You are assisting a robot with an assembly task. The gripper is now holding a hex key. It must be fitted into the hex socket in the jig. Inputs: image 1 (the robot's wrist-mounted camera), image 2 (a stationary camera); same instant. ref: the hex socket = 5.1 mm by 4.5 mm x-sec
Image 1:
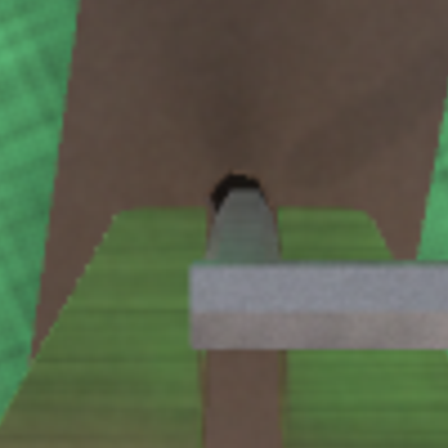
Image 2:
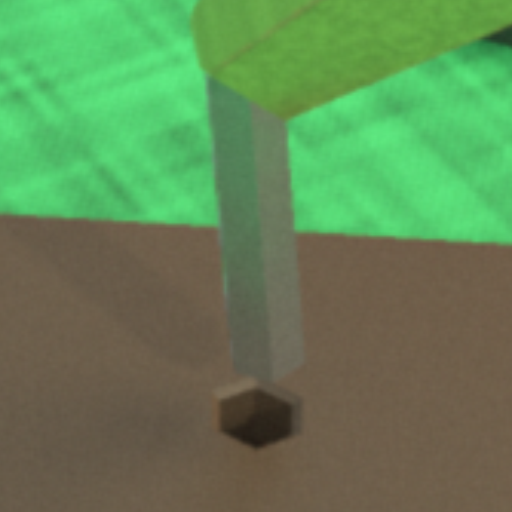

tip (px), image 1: (244, 216)
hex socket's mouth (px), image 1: (238, 201)
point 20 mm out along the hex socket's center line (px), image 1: (237, 253)
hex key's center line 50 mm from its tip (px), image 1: (241, 288)
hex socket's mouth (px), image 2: (256, 412)
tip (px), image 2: (267, 356)
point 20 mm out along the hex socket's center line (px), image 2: (279, 160)
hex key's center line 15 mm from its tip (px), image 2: (251, 170)
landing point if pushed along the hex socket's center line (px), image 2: (262, 405)
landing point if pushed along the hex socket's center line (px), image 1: (244, 206)

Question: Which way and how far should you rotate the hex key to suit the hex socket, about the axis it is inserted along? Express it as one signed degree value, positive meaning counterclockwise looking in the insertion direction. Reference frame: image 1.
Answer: -9°

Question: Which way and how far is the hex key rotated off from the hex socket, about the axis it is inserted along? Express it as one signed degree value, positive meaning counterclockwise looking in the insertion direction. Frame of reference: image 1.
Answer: +9°

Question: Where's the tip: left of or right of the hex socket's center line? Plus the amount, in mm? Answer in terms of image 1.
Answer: right, 0.5 mm

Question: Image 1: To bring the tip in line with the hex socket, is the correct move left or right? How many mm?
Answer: left, 0.5 mm

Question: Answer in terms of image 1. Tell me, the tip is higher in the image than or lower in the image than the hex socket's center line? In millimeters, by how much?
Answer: lower, 0.5 mm

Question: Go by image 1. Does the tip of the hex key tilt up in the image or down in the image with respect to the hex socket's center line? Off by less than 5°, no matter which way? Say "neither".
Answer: down

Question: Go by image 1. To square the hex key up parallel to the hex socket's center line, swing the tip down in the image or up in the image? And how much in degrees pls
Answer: up, 7°

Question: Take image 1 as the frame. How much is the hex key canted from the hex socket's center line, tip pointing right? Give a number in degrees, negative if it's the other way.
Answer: 0
